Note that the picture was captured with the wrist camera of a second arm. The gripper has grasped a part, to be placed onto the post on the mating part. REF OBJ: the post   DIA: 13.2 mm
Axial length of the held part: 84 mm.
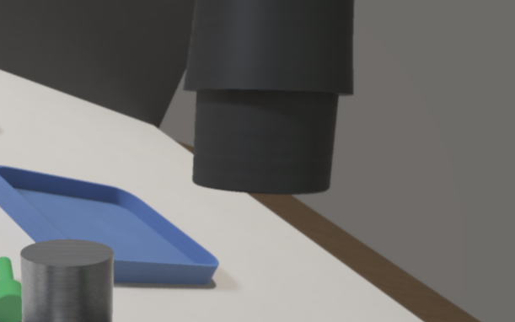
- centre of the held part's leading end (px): (259, 185)
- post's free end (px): (67, 251)
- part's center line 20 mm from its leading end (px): (270, 31)
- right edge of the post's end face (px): (113, 253)
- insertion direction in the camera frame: [-0.04, 0.95, 0.30]
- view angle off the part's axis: 84°
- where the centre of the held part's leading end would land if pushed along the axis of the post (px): (253, 260)
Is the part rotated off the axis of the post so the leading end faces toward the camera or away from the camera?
toward
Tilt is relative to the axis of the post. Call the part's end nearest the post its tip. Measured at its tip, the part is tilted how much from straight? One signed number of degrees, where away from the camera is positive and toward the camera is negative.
-4°
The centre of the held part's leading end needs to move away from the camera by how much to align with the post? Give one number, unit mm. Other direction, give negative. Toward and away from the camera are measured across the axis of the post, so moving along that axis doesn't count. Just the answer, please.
+1
